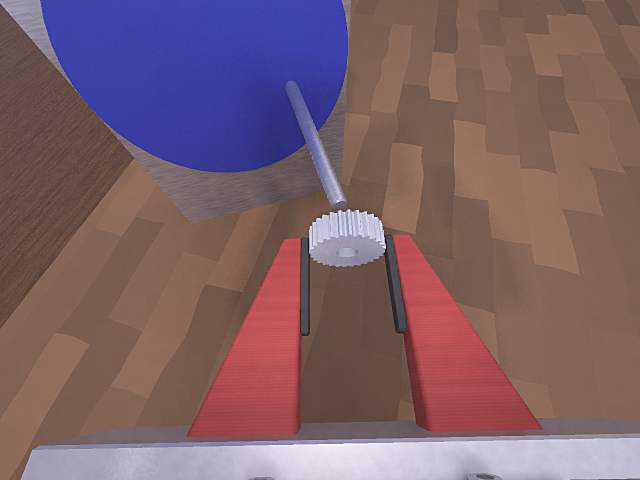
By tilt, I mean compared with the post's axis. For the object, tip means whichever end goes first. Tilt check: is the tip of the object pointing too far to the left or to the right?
right
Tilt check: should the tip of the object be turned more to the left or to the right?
left
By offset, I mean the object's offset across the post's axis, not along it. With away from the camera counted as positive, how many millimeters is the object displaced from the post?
1 mm
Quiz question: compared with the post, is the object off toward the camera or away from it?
Away from it
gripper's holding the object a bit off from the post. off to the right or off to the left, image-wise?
to the left
